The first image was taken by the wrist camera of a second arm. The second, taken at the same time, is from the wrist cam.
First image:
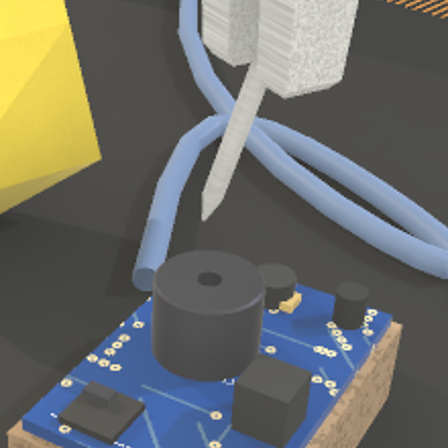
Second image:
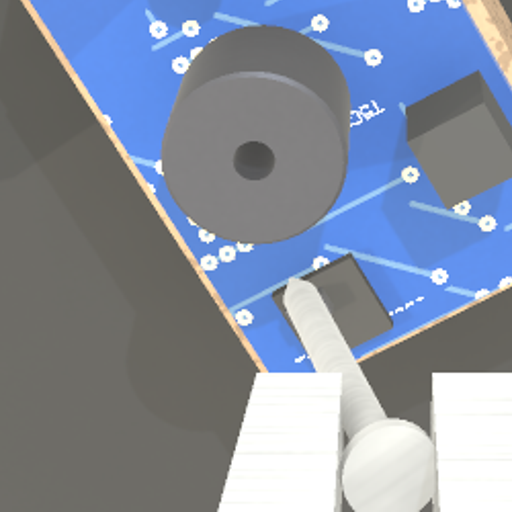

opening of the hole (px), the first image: (209, 279)
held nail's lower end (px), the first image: (203, 220)
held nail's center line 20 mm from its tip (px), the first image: (248, 102)
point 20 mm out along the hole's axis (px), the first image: (216, 162)
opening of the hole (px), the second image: (254, 161)
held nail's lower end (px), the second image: (291, 279)
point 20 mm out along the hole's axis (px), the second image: (233, 264)
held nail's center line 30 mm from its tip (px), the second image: (371, 434)
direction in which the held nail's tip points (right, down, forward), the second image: [-0.23, -0.11, 0.97]
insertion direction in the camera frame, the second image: [0.00, -0.25, 0.97]
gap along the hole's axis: 14.0 mm
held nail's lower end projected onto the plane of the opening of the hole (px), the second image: (300, 206)
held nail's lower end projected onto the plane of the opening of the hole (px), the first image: (198, 301)
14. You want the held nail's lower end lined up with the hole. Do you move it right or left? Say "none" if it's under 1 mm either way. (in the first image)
right
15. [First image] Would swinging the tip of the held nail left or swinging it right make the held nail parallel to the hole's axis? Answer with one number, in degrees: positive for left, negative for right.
-14.2
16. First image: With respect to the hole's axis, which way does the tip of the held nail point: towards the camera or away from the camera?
away
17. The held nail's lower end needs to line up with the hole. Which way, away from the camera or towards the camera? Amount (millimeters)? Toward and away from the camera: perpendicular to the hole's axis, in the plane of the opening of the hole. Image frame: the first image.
away, 6.1 mm
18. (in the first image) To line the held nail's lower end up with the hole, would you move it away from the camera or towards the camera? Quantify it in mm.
away, 6.1 mm
